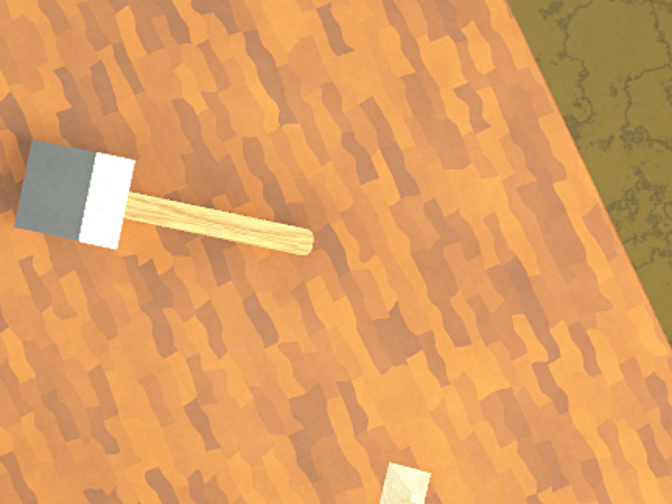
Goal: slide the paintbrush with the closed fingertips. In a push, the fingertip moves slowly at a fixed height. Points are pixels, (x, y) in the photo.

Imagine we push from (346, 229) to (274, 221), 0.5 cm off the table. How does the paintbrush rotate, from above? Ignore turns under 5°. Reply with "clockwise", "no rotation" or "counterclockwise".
no rotation
